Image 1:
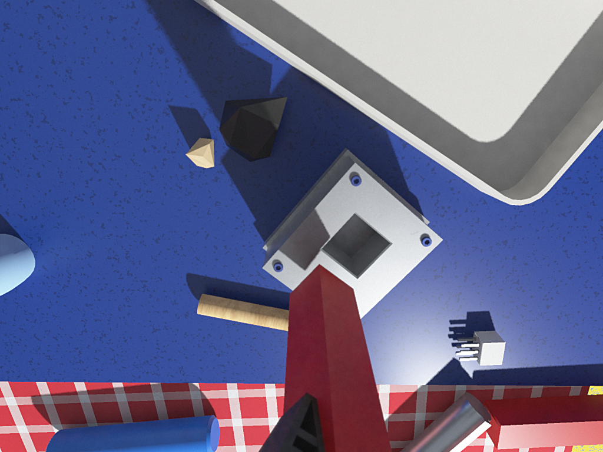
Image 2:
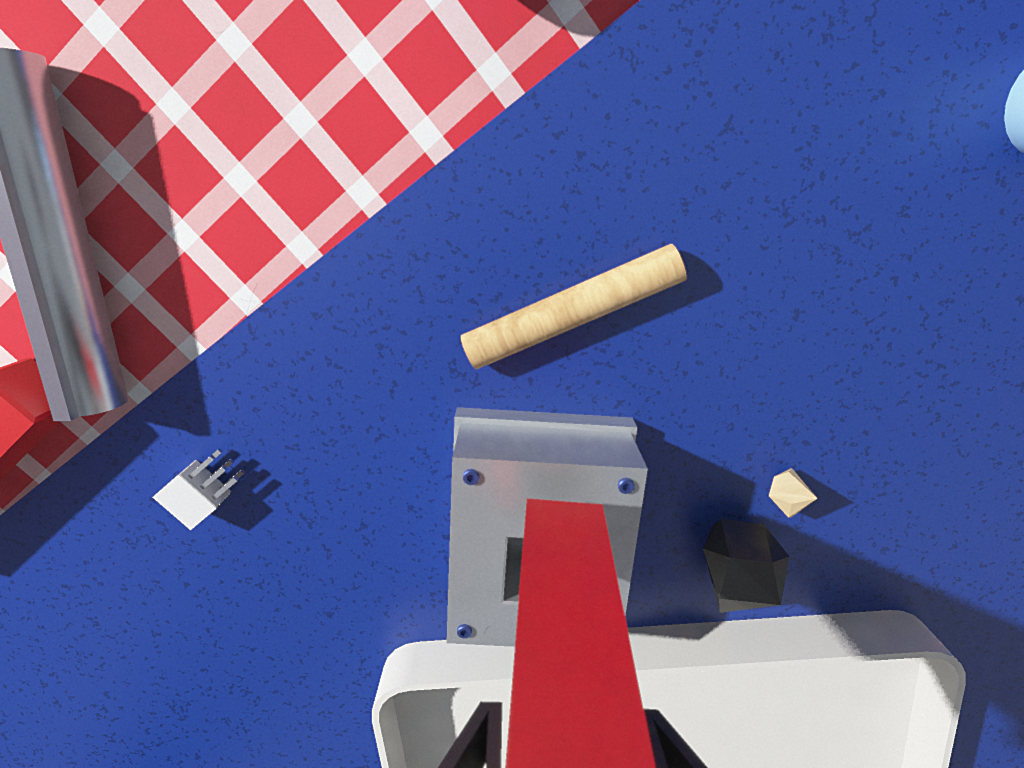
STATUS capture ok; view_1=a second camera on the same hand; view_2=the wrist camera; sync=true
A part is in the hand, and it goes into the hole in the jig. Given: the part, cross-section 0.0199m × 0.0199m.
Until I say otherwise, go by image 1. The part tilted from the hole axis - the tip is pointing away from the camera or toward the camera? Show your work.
Tip at [321, 289]
50 mm back along its center line: [329, 382]
If it were straight, that would be at [329, 371]
The difference has a component of 11.7 px away from the camera
At about 2.62 px/mm, that's 11.7 / 2.62 = 4.5 mm
Its rear end leans asin(4.5 / 50) = 5° that way, so its tip points toward the camera
Final answer: toward
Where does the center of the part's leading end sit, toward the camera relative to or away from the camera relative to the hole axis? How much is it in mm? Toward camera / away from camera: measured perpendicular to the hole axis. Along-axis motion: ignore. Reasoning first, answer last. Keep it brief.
Image 1: tip at [321, 289], hole at [356, 246]
Image 2: tip at [561, 533], hole at [543, 573]
Let g be the gap along the axis, d the offset away from image 1's camera, and s the offset to the right in image 1
s ≈ -19.5 mm
In image 1 it looks 12.6 mm out along the axis: 0.41 g + 0.9 d + 0.14 s = 12.6
In image 2 it looks -9.9 mm out along the axis: 0.6 g - 0.56 d + 0.57 s = -9.9
Solving: g = 12.6 mm, d = 11.3 mm
Final answer: 11.3 mm away
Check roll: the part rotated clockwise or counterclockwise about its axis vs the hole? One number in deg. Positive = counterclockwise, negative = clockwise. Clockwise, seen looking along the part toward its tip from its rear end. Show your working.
Across its tip, its midline runs from [308, 302] to [334, 276]
Matched to the hole, that would run from [308, 301] to [334, 276]
So it's rolled about 0°
Final answer: 0
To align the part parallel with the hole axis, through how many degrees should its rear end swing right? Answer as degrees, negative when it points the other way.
1
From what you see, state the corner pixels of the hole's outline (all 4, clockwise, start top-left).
[354, 213], [390, 243], [357, 277], [321, 249]
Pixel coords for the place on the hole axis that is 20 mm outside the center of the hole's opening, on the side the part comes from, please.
[363, 265]
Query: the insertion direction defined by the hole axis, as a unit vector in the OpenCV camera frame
[0.01, -0.32, 0.95]
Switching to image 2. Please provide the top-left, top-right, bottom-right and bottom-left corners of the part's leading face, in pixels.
[531, 500], [597, 505], [591, 564], [526, 559]
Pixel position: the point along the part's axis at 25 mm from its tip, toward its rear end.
[563, 588]
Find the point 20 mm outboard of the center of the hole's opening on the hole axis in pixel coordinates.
[546, 620]
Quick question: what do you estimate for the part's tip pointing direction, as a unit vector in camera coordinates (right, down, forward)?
[0.06, -0.25, 0.97]
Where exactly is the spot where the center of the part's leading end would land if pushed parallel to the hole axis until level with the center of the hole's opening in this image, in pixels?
[558, 508]
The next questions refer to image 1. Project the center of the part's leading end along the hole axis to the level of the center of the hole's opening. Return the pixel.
[320, 276]
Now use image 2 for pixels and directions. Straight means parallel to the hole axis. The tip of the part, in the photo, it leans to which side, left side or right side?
right
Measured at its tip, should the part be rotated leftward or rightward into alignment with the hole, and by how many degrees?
Leftward, 3°
